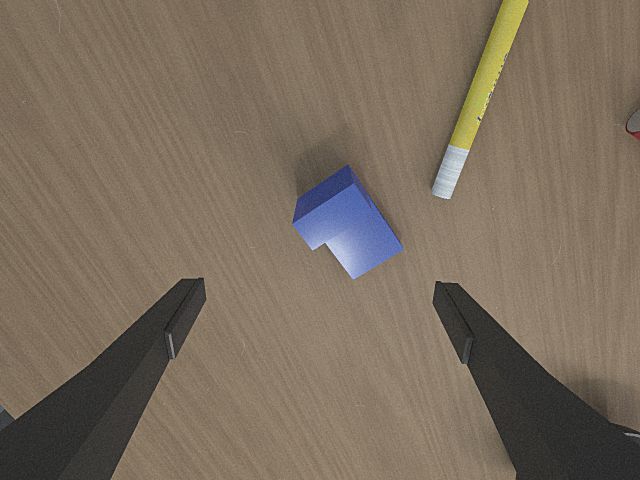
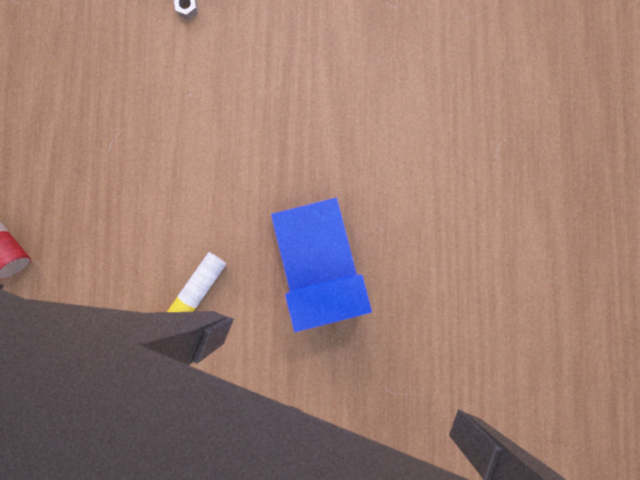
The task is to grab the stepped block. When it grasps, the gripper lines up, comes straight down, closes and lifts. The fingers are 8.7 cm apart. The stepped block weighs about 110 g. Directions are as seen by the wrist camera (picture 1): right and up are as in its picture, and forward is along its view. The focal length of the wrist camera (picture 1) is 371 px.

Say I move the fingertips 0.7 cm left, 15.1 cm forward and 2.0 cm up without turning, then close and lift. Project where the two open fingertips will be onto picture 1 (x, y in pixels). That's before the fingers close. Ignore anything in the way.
(256, 237) and (366, 239)

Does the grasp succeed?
No.
